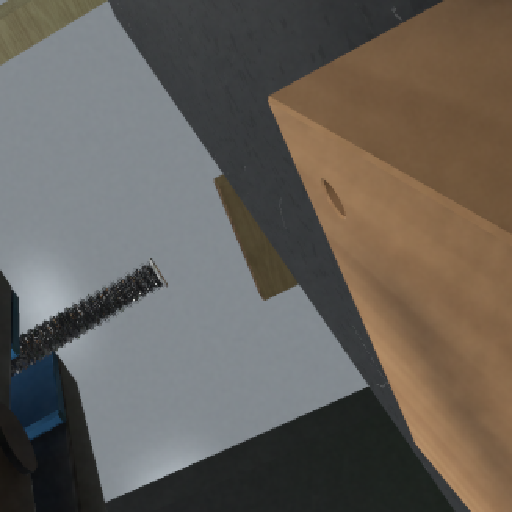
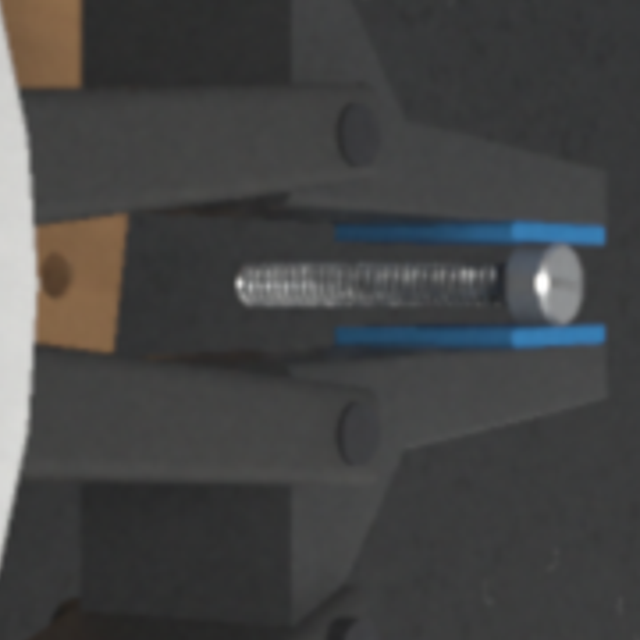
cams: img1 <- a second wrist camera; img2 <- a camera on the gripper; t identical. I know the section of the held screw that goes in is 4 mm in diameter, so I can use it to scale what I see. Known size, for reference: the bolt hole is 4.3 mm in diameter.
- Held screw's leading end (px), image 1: (159, 271)
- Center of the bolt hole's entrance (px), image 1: (333, 199)
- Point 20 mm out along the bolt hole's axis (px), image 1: (156, 288)
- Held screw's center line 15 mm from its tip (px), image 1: (46, 338)
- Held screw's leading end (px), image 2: (249, 284)
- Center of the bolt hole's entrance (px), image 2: (57, 274)
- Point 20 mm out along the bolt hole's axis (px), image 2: (236, 283)
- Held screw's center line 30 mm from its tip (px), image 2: (528, 284)
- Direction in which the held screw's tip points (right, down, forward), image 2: [-0.94, 0.00, 0.35]
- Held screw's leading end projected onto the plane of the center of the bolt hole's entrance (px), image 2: (81, 276)
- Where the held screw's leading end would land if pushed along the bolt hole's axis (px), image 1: (320, 190)
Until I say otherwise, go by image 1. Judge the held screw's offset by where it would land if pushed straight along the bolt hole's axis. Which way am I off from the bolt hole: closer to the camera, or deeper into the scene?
Deeper into the scene.
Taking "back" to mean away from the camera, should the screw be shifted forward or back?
forward
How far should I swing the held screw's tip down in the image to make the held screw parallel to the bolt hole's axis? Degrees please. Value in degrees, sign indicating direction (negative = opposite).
3
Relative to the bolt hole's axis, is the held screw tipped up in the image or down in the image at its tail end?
Down
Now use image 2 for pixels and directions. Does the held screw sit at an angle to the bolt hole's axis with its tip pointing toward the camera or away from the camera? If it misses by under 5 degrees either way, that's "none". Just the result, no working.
none
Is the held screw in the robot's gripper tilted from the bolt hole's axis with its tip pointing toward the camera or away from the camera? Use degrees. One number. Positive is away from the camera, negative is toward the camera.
3
